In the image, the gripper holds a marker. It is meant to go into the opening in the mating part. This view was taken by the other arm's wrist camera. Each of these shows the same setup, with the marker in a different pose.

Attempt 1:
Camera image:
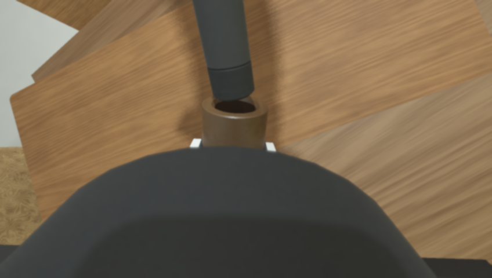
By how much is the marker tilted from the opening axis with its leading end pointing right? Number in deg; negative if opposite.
11.9
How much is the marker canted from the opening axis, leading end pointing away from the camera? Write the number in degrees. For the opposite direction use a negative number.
3.8
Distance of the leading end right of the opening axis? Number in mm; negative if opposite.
-0.8
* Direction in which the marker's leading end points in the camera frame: [0.14, 0.84, 0.53]
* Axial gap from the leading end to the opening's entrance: 5.1 mm

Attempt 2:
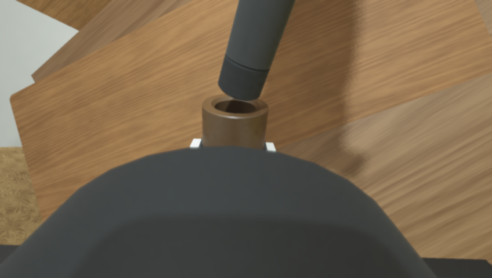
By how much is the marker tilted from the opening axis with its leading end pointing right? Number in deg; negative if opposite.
-12.9
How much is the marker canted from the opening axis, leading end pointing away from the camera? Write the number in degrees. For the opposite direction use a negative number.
8.2
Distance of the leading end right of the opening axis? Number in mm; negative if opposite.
0.9
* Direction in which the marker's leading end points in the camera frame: [-0.29, 0.77, 0.57]
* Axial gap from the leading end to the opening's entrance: 7.7 mm

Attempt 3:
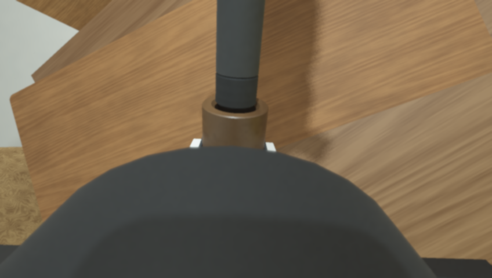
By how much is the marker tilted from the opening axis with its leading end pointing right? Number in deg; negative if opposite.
0.0
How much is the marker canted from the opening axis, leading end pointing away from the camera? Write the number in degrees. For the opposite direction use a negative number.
0.0
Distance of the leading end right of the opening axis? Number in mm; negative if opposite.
0.0
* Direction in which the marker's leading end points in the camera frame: [-0.07, 0.88, 0.47]
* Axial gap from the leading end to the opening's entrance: 0.5 mm
